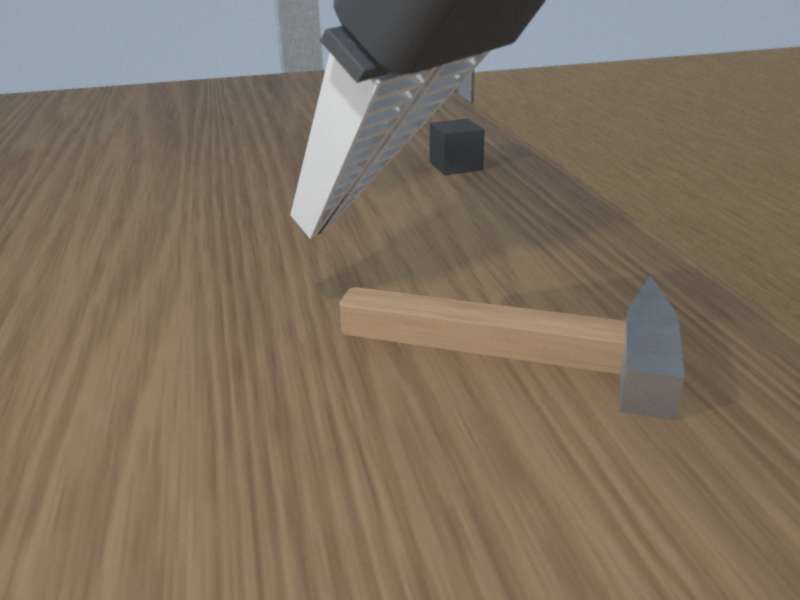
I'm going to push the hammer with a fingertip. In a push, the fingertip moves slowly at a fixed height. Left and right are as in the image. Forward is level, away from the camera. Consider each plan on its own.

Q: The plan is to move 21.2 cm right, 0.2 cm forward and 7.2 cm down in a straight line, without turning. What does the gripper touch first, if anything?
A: The hammer

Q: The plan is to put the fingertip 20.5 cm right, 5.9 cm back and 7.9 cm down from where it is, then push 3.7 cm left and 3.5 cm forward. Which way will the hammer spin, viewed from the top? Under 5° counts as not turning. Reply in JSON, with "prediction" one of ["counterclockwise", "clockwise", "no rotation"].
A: {"prediction": "clockwise"}

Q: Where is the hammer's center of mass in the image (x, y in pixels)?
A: (631, 346)
